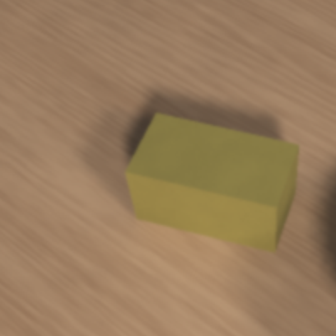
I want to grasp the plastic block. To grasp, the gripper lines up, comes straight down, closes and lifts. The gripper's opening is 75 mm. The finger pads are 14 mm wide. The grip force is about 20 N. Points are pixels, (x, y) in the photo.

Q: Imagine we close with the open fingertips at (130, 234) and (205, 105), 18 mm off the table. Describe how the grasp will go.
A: It's held firmly, and lifts cleanly.
